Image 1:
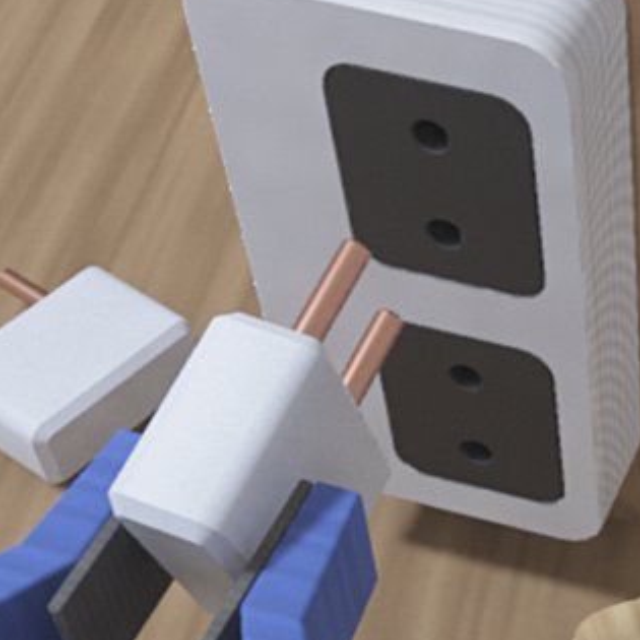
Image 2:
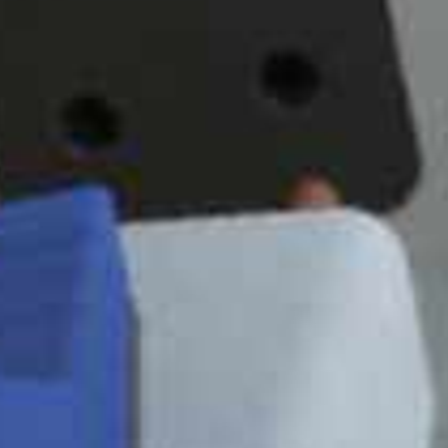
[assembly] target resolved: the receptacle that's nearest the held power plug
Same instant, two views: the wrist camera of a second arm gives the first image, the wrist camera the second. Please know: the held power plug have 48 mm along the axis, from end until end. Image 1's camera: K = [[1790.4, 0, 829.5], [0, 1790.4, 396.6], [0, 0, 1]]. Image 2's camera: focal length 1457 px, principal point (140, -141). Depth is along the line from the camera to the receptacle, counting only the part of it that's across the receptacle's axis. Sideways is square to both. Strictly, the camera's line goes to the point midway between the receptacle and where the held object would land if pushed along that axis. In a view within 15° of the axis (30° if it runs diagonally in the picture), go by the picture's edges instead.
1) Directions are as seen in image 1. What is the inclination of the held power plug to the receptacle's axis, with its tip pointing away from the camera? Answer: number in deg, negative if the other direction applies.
-16

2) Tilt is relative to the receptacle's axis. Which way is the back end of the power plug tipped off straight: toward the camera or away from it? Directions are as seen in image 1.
The back end is tipped away from the camera.
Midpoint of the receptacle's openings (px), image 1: (437, 187)
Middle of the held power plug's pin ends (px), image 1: (375, 282)
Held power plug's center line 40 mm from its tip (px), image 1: (235, 530)
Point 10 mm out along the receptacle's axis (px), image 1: (409, 230)
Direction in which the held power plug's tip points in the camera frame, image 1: [0.35, -0.84, 0.42]
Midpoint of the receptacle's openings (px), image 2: (187, 103)
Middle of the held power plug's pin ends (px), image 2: (193, 211)
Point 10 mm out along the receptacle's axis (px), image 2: (191, 150)
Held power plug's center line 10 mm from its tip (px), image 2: (159, 272)
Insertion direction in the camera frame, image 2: [0.00, -0.25, 0.97]
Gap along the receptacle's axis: 21 mm
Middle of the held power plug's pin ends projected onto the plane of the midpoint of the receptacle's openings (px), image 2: (185, 102)
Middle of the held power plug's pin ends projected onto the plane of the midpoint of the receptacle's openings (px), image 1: (436, 187)

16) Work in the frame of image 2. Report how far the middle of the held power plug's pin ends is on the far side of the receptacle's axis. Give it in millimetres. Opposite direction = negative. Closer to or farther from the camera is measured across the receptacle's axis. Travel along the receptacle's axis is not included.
0
